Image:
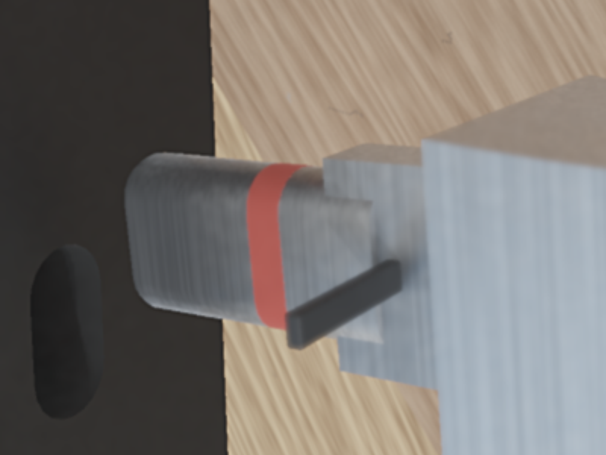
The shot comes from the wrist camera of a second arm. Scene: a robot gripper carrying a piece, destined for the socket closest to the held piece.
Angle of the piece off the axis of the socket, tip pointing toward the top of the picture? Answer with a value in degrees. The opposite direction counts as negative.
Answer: 4
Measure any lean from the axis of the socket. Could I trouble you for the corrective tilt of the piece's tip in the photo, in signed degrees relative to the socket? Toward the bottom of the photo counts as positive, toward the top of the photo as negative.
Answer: +4°
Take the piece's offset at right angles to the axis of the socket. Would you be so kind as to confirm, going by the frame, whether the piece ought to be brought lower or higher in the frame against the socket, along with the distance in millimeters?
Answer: Lower, 6 mm
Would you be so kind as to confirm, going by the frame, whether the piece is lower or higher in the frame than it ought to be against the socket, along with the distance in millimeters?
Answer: Higher, 6 mm
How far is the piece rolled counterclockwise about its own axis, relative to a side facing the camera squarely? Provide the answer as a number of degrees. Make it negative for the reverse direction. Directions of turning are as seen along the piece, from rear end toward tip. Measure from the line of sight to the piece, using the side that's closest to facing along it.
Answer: 22
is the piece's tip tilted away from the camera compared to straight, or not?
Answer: yes
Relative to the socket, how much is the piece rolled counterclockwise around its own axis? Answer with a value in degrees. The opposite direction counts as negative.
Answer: 6
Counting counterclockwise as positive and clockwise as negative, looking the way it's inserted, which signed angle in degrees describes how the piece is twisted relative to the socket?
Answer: 6°
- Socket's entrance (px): [68, 331]
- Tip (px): [157, 229]
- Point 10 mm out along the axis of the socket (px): [210, 345]
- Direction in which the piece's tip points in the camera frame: [-0.89, -0.03, 0.46]
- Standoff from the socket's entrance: 6 mm
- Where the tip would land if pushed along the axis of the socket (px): [78, 225]
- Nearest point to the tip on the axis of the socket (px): [148, 339]
